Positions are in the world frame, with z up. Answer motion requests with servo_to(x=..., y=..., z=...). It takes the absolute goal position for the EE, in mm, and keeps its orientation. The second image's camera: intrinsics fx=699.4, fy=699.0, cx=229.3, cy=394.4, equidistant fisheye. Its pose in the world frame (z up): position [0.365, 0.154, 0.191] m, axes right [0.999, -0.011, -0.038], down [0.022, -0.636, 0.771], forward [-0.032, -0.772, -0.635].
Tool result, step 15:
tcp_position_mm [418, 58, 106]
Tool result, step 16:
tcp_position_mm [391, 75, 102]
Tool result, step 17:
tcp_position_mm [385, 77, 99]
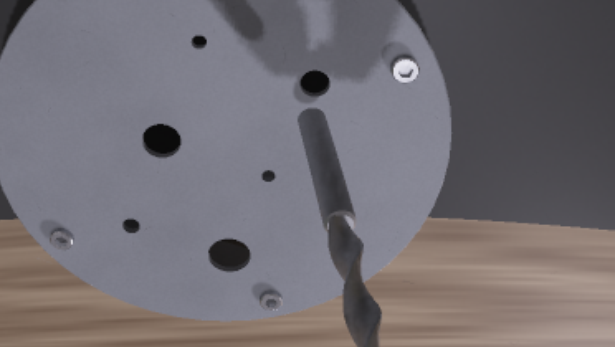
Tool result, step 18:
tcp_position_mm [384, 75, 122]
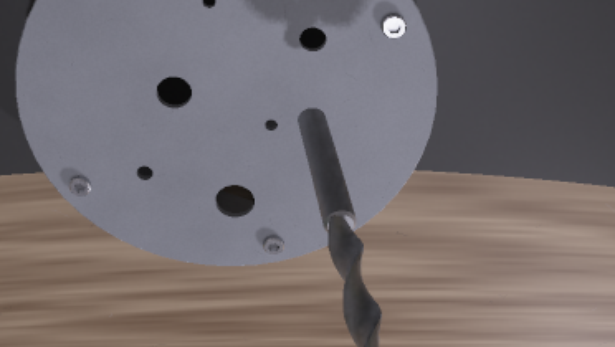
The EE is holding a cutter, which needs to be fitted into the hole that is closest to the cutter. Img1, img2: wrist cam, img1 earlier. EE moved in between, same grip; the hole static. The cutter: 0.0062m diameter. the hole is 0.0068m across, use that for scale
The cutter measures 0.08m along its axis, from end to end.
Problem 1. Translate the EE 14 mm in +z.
servo_to(x=384, y=75, z=136)
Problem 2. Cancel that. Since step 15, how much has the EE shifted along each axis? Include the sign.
[-34, 17, 16]
